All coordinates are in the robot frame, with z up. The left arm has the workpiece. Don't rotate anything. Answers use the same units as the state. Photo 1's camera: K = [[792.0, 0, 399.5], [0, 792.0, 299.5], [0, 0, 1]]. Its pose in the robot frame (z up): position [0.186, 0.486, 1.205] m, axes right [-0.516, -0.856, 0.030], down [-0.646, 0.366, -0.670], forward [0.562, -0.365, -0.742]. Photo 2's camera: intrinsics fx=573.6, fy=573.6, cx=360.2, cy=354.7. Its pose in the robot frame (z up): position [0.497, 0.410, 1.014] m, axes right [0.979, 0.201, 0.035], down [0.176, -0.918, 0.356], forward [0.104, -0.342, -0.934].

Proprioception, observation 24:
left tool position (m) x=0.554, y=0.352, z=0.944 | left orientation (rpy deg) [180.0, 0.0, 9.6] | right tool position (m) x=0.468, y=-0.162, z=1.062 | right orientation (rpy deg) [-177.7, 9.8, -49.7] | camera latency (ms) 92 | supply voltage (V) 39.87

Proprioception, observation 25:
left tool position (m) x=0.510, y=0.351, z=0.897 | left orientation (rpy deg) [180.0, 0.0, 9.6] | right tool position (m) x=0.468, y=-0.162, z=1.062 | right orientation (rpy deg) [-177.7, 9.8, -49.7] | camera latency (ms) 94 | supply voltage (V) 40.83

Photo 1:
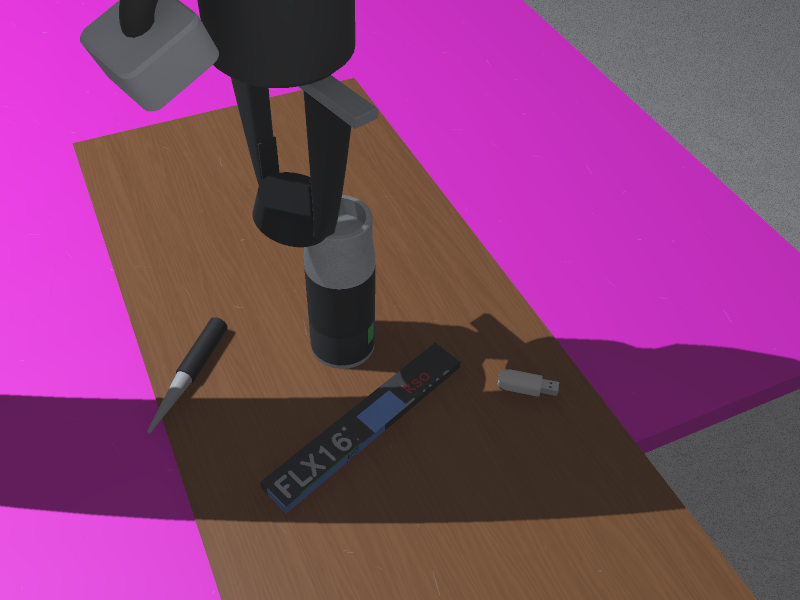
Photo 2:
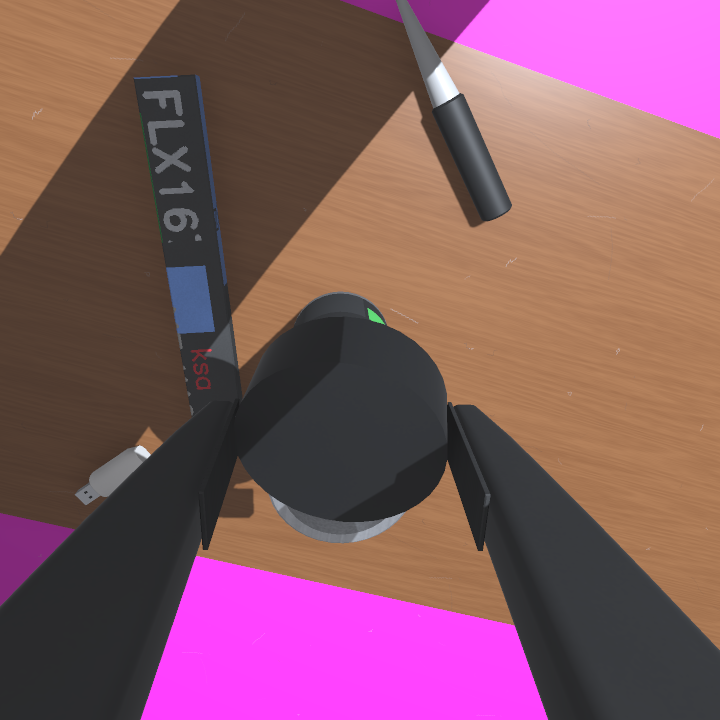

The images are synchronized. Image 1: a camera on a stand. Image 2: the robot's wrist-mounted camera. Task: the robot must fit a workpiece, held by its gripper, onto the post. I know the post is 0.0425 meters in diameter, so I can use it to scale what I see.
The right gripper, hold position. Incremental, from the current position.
x=0.000, y=0.000, z=0.000
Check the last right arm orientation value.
[-177.7, 9.8, -49.7]
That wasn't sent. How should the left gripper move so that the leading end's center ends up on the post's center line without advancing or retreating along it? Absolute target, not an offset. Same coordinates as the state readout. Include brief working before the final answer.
Now at x=0.510, y=0.351, z=0.897
Move by x=0.005, y=-0.033, z=0.000
x: 0.510 + 0.005 = 0.515
y: 0.351 - 0.033 = 0.318
z: 0.897 + 0.000 = 0.897
=> x=0.515, y=0.318, z=0.897
